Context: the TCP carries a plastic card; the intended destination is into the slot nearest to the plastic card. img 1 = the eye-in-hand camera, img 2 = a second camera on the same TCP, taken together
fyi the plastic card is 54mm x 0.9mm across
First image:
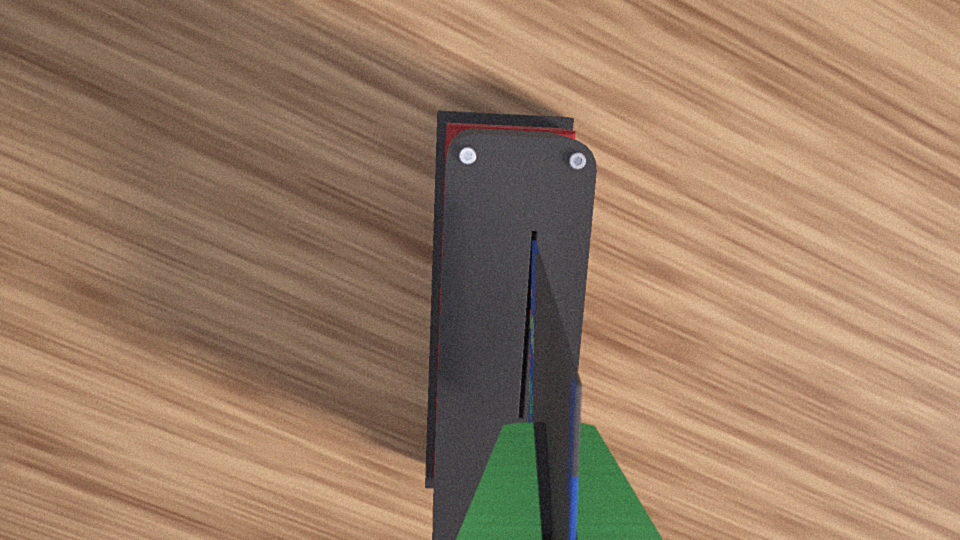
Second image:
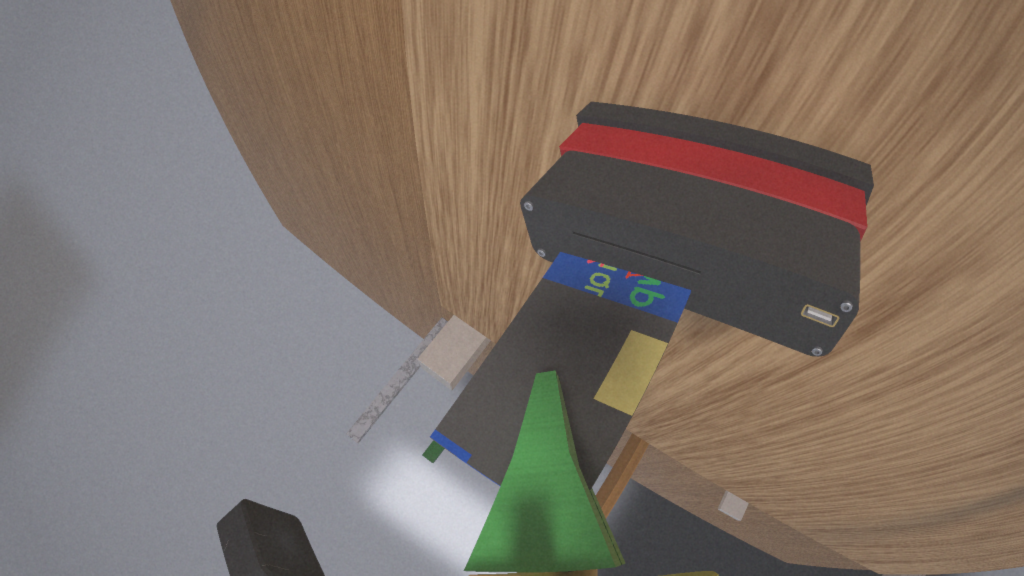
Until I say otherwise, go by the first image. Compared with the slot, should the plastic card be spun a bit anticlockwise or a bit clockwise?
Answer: clockwise
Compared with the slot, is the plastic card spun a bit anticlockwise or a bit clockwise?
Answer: anticlockwise
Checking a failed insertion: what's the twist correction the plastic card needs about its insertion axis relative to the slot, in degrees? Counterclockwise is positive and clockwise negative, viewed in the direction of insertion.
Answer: -3°
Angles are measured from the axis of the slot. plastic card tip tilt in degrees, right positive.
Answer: 3
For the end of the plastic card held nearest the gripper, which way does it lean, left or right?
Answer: left
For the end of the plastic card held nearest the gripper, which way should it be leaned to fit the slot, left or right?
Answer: right
